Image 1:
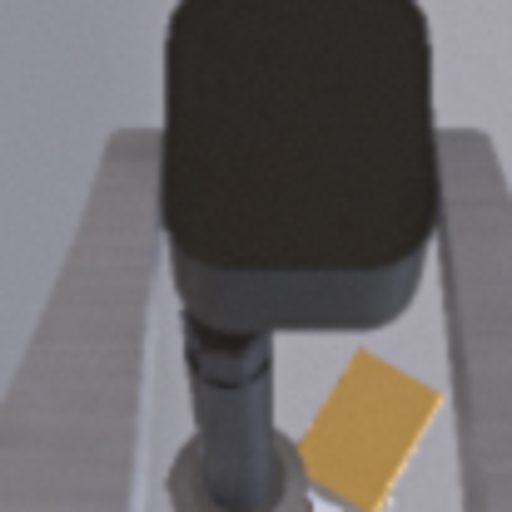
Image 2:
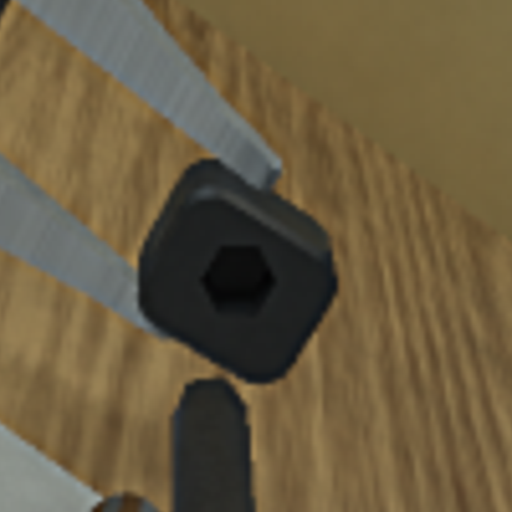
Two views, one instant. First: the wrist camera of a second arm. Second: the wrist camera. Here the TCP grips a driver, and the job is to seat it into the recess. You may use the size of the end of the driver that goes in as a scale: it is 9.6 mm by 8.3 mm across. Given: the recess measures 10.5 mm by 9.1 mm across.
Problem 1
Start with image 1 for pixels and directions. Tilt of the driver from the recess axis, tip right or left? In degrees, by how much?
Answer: 0°
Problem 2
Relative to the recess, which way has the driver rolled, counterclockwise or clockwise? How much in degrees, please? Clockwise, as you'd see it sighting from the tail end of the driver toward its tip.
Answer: 8° counterclockwise
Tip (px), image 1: (226, 316)
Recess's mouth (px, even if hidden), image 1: (310, 202)
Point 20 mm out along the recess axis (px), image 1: (305, 280)
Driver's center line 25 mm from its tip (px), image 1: (231, 383)
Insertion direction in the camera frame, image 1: [0.00, -0.37, -0.93]
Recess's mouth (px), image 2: (238, 281)
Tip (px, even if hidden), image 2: (210, 410)
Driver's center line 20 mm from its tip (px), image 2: (211, 471)
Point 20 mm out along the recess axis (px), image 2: (241, 329)
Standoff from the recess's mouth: 0.0304 m
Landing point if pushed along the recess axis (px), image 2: (208, 330)
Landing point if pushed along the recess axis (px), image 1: (218, 204)
